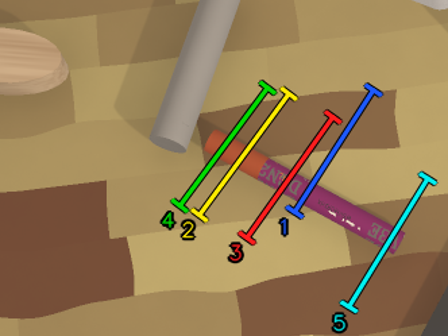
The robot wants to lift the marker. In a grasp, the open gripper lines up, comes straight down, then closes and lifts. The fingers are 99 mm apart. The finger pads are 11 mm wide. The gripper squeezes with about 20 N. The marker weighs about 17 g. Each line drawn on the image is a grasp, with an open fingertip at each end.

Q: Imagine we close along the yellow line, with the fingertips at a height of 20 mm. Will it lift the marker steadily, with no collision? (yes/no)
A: no
